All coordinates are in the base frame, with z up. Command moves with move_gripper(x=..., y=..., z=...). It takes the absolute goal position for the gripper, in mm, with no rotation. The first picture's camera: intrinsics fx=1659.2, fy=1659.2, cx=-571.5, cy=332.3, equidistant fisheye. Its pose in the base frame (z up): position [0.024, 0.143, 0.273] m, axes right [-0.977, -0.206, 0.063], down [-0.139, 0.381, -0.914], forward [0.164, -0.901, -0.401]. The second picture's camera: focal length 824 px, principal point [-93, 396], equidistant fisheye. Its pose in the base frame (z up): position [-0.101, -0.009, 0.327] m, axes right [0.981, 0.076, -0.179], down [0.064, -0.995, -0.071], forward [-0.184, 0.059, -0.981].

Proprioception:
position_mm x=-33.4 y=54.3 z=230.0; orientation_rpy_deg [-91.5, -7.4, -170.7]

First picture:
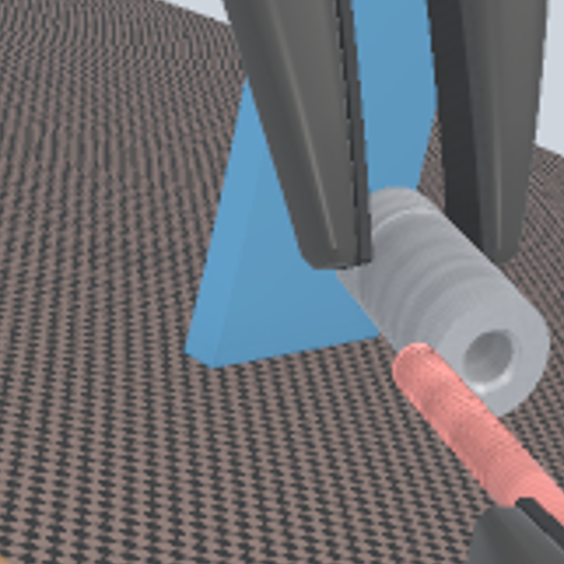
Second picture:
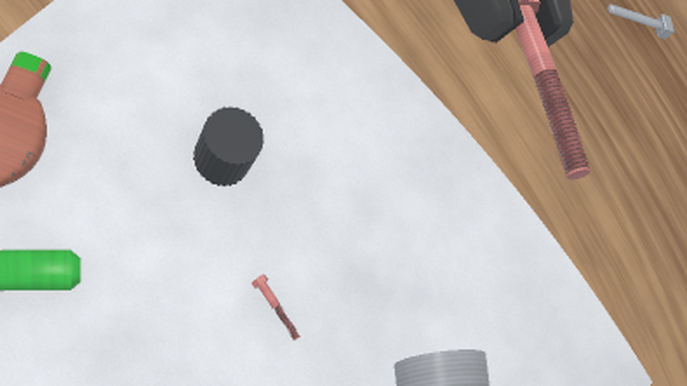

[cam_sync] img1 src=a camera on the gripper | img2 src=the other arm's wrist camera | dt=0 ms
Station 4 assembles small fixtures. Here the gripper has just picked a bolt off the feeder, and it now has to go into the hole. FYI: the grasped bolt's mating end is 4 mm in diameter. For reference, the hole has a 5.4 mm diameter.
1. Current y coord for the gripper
54.3
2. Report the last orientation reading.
[-91.5, -7.4, -170.7]
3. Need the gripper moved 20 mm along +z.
move_gripper(x=-33.4, y=54.3, z=250.0)
